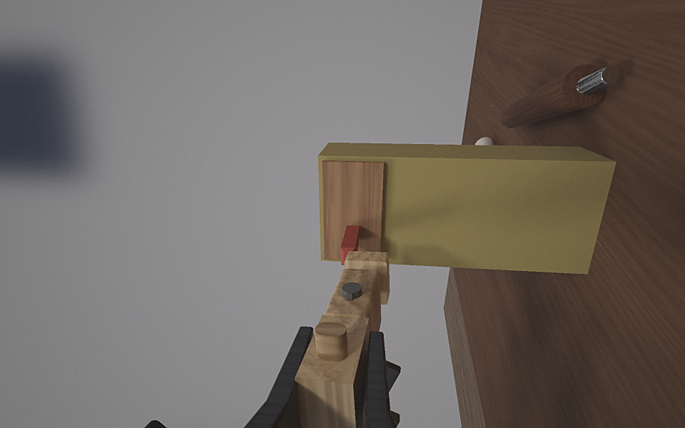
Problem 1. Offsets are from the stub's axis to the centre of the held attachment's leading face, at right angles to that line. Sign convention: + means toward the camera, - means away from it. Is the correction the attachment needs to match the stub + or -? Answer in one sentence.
The correction is +.
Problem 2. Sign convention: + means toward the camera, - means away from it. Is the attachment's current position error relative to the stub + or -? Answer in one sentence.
The error is -.
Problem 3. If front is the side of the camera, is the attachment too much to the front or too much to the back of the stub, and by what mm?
Too much to the back, 1.7 mm.
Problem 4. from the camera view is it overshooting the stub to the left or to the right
to the right
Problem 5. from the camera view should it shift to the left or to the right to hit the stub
to the left
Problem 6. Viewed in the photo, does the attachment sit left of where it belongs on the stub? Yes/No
No
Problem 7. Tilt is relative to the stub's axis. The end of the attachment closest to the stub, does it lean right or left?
It leans right.
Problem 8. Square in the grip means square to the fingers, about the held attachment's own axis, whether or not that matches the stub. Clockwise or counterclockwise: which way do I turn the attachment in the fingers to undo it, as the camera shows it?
clockwise
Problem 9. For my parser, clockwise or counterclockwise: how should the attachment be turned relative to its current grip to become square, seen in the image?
clockwise
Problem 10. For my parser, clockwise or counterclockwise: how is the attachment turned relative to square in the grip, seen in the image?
counterclockwise
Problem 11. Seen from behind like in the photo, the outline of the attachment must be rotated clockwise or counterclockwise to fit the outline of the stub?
clockwise
